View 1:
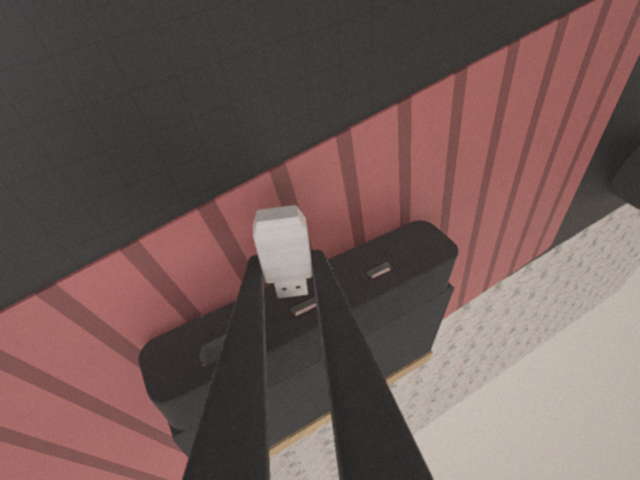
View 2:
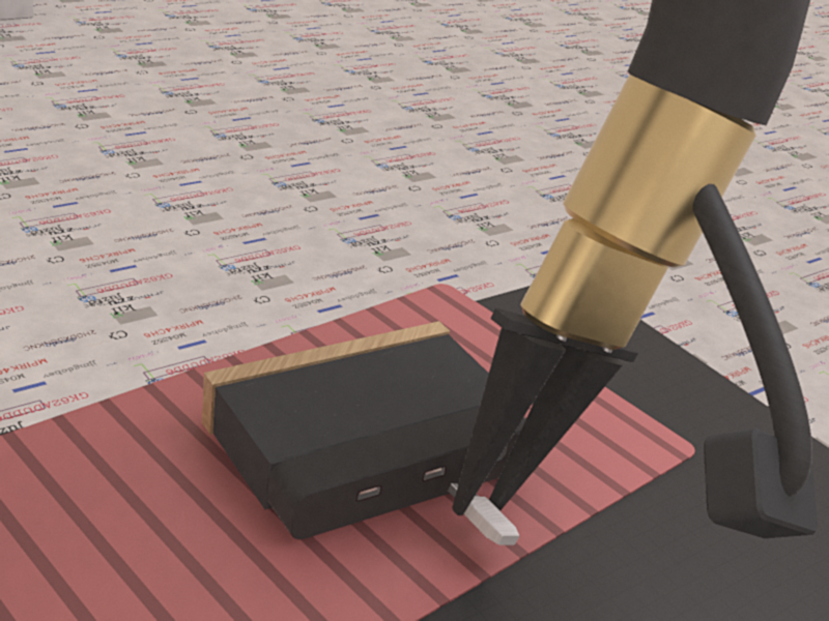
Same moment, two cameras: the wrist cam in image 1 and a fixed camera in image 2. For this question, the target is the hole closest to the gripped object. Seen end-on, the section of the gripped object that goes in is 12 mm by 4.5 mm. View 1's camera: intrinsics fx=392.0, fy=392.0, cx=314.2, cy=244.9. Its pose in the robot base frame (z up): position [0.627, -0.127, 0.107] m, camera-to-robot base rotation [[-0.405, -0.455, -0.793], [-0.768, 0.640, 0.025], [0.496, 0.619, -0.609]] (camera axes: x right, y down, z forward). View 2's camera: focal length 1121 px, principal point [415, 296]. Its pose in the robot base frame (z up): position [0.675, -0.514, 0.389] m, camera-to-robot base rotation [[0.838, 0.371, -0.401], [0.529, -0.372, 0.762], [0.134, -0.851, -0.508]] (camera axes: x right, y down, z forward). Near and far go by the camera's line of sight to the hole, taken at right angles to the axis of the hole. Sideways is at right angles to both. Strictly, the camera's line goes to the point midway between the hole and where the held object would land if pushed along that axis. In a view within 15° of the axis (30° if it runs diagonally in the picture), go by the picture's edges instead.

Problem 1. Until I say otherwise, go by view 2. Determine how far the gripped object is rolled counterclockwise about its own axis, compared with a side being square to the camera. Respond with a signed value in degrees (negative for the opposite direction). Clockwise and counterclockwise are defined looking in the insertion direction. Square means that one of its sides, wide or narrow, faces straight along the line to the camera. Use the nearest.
+27
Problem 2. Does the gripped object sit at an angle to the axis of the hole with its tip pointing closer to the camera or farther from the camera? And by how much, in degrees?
Closer, 2°
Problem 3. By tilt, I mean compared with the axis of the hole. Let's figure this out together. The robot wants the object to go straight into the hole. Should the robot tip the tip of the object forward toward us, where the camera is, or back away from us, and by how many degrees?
Back away from us, 2 degrees.
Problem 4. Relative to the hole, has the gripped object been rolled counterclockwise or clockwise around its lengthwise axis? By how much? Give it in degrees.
Clockwise, 24°
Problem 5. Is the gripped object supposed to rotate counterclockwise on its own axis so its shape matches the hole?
Yes
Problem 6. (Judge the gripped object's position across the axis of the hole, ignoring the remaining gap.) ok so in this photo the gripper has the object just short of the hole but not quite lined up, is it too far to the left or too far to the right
too far to the right
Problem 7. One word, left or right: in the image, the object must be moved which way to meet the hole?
left
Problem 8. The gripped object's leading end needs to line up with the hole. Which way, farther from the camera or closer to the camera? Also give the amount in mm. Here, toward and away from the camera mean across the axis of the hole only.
Closer, 3.0 mm
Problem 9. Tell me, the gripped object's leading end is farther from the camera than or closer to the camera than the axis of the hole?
Farther
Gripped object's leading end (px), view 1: [292, 291]
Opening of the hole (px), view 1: [305, 306]
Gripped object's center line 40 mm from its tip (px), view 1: [278, 219]
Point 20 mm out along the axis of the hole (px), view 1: [302, 276]
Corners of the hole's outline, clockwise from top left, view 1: [289, 308], [315, 296], [320, 304], [294, 317]
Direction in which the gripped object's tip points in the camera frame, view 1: [0.07, 0.67, 0.74]
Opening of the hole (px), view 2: [434, 473]
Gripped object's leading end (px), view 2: [457, 487]
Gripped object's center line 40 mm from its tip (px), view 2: [505, 537]
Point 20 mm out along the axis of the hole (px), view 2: [455, 497]
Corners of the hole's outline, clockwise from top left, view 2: [424, 473], [445, 467], [443, 474], [423, 480]
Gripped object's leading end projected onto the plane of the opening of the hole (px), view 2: [442, 471]
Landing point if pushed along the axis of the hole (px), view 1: [294, 311]
